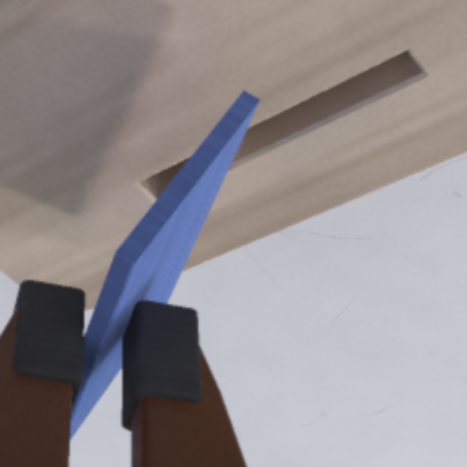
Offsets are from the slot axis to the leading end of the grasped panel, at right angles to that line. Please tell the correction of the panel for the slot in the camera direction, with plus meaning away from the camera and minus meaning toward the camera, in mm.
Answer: -7.7 mm
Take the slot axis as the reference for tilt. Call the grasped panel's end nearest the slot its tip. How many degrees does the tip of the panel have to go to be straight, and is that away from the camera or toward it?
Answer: 9°, toward the camera
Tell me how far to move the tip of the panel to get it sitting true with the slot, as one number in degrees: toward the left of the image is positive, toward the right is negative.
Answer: 20°
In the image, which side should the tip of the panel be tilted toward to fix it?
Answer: Left
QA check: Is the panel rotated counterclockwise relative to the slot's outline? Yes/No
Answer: Yes
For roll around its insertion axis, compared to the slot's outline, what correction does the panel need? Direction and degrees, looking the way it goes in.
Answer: Clockwise 37°
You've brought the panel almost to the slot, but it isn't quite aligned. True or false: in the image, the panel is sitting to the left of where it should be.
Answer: True
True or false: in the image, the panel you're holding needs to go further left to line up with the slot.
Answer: False
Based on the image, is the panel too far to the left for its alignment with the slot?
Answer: Yes
